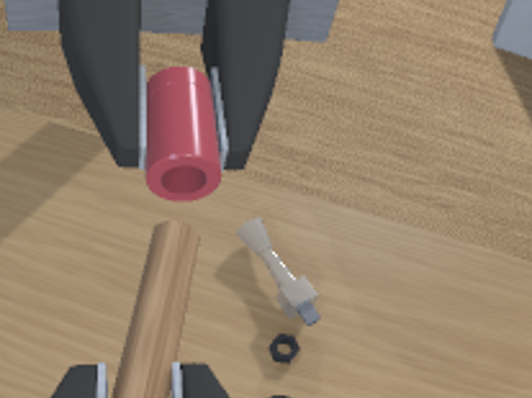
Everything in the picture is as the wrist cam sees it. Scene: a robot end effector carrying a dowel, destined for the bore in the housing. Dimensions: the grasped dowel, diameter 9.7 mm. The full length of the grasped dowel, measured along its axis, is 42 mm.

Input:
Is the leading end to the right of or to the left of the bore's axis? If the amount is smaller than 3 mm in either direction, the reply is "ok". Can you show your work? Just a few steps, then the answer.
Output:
Leading end at (176, 233), bore at (183, 180)
Gap along the axis ≈ 11.9 mm
Pushed straight in, it lands at (174, 186)
Its miss has a component of 9.8 px left
Scale that way ≈ 4.69 px/mm
Offset = 9.8 / 4.69 = 2.1 mm
So: ok
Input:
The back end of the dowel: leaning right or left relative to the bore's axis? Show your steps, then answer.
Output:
Leading end at (176, 233)
30 mm back along its center line: (146, 370)
If it were straight, that would be at (183, 373)
The difference has a component of 36.6 px left
At about 5.66 px/mm, that's 36.6 / 5.66 = 6.5 mm
Its back end leans asin(6.5 / 30) = 13° that way, so its leading end points right
So: Left
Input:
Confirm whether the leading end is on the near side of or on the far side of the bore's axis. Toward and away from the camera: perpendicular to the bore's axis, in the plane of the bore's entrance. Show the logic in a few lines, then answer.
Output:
Leading end at (176, 233), bore at (183, 180)
Gap along the axis ≈ 11.9 mm
Pushed straight in, it lands at (174, 186)
Its miss has a component of 5.8 px to the far side
Scale that way ≈ 2.88 px/mm
Offset = 5.8 / 2.88 = 2.0 mm
So: Far side
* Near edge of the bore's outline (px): (183, 165)
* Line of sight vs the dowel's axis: 56 degrees
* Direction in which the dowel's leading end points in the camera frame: [0.19, -0.75, 0.63]
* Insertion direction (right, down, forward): [-0.02, -0.78, 0.63]
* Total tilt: 13 degrees
